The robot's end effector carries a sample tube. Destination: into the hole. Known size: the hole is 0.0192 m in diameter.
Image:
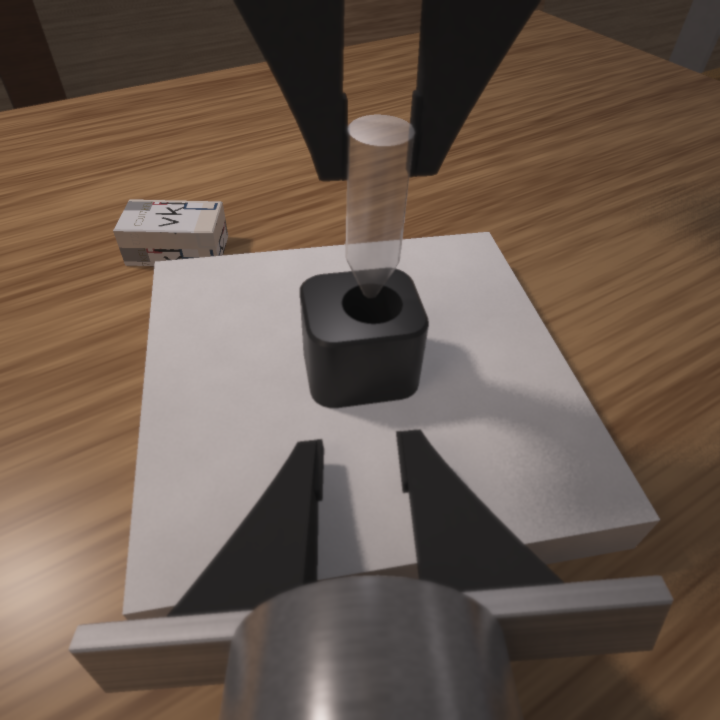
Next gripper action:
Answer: It's lined up and straight, so push it straight in.
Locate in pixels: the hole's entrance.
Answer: [372, 303]
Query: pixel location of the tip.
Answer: [370, 293]
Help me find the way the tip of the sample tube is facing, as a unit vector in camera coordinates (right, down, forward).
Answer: [-0.03, 0.66, 0.75]
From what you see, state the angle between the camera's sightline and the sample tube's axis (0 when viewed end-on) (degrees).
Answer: 49 degrees
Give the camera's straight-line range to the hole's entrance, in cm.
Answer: 17.5 cm
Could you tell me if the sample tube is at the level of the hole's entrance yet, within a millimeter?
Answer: No
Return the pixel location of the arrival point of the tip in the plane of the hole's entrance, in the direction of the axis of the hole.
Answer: [369, 304]
